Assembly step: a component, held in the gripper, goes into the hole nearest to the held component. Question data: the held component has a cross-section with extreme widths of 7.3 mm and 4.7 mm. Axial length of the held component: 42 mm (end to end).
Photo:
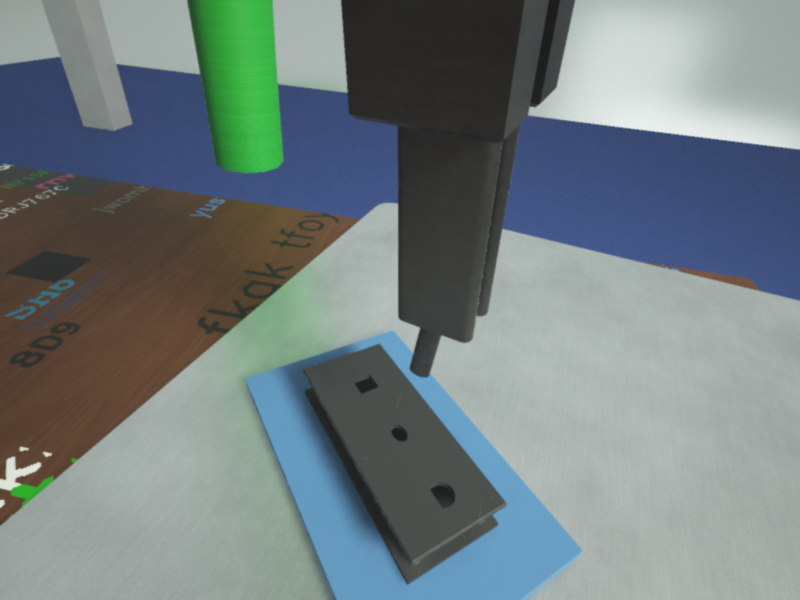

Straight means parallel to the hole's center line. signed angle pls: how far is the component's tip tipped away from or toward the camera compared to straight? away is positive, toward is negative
-5°
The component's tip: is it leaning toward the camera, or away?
toward
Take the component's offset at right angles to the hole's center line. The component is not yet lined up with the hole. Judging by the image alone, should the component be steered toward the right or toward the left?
Toward the left
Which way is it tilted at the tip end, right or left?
left
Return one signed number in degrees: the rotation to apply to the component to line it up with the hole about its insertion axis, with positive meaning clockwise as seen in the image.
31
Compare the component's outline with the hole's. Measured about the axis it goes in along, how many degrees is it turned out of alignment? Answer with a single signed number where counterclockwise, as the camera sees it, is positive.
+31 degrees
